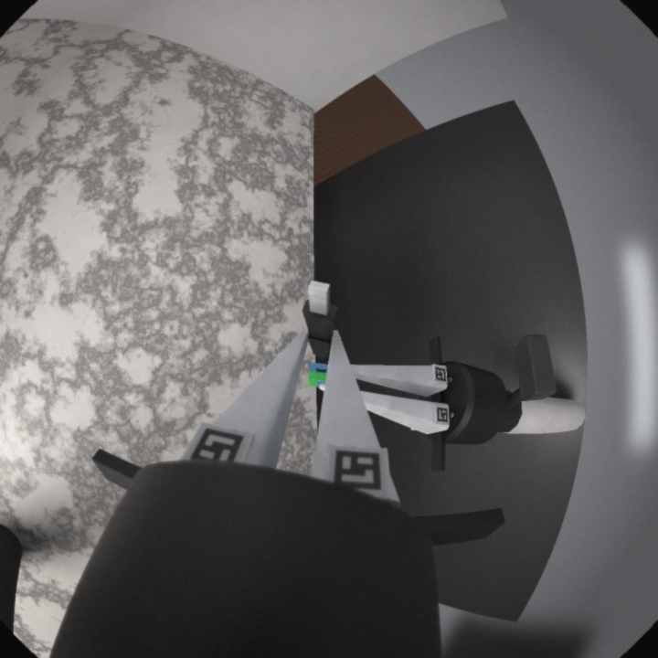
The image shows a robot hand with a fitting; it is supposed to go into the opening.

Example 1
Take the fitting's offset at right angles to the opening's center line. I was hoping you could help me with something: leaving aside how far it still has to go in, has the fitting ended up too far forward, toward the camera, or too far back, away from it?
back

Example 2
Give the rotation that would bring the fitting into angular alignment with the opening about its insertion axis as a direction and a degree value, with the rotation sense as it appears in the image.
anticlockwise 10 deg

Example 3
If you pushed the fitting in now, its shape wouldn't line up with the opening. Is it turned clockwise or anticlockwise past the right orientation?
It's turned clockwise past it.

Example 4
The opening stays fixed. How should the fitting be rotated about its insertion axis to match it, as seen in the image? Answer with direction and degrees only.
counterclockwise 10 degrees
